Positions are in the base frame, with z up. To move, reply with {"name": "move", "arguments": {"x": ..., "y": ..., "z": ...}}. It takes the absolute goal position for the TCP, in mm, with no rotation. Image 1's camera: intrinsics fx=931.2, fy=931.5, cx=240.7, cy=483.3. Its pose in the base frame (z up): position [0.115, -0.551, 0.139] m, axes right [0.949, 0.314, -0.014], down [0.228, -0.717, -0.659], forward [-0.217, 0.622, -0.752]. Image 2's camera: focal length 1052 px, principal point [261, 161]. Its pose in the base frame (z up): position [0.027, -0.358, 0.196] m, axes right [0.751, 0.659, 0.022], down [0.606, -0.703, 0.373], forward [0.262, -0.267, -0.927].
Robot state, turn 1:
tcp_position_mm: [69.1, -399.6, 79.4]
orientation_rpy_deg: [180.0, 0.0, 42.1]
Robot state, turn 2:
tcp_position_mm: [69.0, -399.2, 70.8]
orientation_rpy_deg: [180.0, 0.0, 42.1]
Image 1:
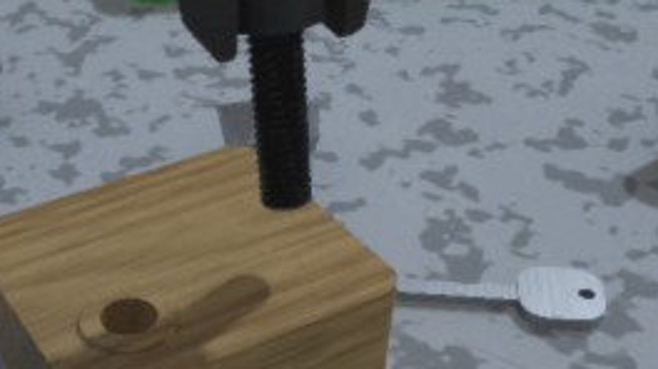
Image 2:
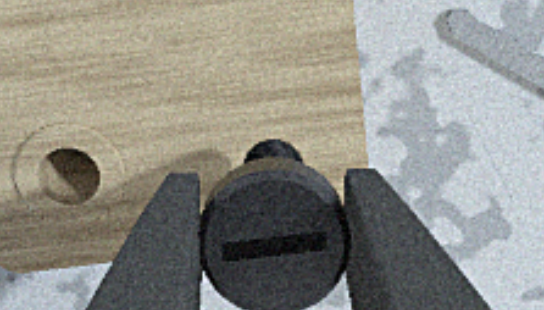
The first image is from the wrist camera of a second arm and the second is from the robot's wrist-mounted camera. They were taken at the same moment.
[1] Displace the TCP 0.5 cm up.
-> {"name": "move", "arguments": {"x": 69.0, "y": -399.2, "z": 75.8}}
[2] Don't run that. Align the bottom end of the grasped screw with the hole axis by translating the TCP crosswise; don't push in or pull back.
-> {"name": "move", "arguments": {"x": 47.2, "y": -426.5, "z": 70.8}}
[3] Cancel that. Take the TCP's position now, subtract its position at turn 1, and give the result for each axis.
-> [-0.1, 0.4, -8.6]
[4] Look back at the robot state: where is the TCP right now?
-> [69.0, -399.2, 70.8]
